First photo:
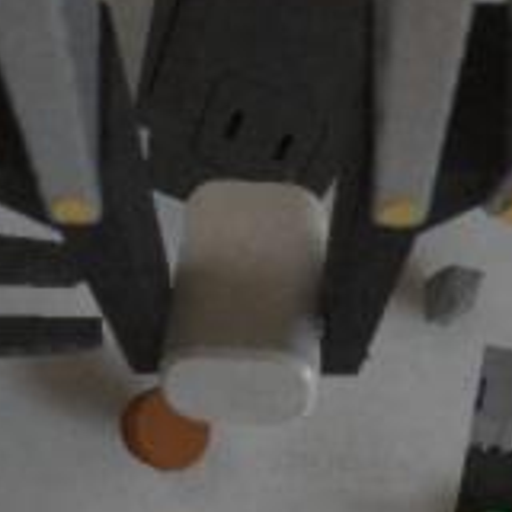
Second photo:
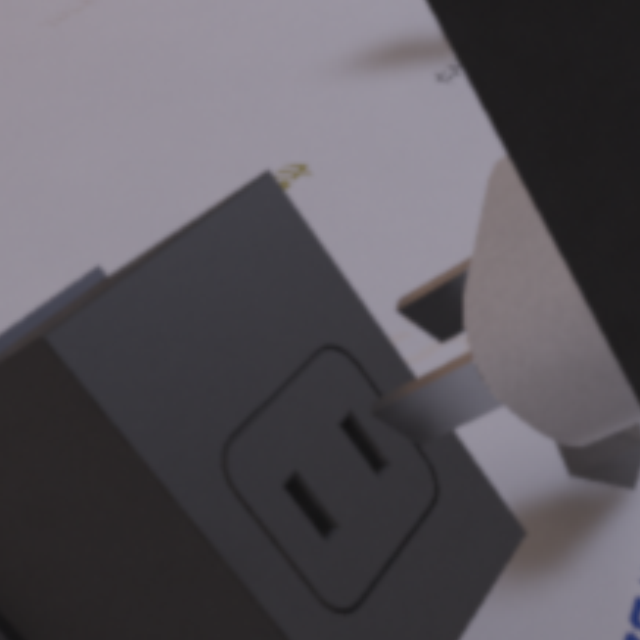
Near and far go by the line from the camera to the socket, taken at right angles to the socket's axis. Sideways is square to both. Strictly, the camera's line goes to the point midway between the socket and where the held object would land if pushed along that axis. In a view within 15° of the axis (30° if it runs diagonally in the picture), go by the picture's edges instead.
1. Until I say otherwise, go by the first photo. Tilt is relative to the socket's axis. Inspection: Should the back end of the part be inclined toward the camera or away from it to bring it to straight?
The back end should be inclined 4° away from the camera.

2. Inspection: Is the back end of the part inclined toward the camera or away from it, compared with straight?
The back end is inclined 4° toward the camera.

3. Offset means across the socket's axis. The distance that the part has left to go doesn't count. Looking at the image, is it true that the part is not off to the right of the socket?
No

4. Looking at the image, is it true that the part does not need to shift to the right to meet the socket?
Yes

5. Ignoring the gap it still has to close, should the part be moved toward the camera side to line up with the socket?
No

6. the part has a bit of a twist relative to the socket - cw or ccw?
ccw

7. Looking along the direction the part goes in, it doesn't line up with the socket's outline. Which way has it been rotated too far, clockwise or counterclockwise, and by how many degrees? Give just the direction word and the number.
counterclockwise 25

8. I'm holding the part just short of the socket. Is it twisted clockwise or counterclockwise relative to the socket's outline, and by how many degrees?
Counterclockwise, 25 degrees.

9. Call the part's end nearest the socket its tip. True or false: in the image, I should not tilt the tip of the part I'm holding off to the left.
False

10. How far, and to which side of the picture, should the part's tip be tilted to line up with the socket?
4° to the left
